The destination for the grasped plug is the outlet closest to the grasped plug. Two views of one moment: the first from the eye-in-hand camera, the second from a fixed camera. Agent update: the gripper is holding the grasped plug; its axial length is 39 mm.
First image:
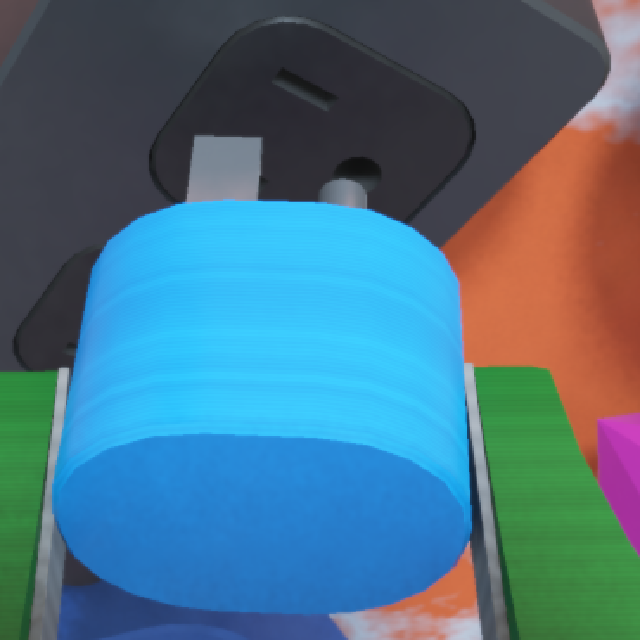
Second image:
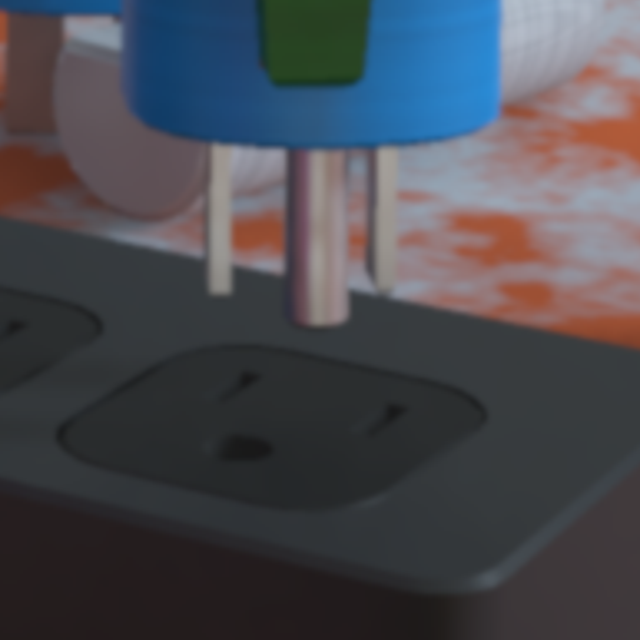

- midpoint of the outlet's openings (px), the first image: [311, 153]
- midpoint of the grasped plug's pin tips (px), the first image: [282, 191]
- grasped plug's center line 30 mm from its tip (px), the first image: [266, 438]
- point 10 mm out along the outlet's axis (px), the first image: [317, 219]
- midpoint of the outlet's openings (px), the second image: [274, 423]
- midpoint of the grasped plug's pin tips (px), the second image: [306, 303]
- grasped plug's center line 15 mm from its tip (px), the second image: [308, 109]
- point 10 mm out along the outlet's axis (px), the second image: [279, 299]
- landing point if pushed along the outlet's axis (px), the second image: [301, 407]
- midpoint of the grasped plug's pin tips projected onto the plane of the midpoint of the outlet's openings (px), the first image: [278, 136]
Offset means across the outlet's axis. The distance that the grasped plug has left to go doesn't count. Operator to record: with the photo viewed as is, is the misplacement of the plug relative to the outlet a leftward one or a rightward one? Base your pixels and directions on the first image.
Leftward
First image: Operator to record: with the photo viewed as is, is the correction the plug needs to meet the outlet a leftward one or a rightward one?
Rightward
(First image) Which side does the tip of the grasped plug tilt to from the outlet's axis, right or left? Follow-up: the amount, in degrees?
right, 5°
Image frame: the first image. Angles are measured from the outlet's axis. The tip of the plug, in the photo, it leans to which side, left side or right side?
right
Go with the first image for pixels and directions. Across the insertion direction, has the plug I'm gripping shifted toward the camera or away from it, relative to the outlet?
It has shifted toward the camera.
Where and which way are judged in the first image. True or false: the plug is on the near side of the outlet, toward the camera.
True
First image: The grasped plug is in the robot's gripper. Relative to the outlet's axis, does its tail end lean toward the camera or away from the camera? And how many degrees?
away, 1°
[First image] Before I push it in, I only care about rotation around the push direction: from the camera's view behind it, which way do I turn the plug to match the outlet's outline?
Clockwise
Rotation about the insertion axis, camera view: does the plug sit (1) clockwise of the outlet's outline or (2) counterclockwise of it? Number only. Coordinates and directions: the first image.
2
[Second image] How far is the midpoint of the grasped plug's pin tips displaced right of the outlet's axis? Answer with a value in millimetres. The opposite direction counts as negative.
2.0
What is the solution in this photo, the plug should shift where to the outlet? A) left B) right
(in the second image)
A
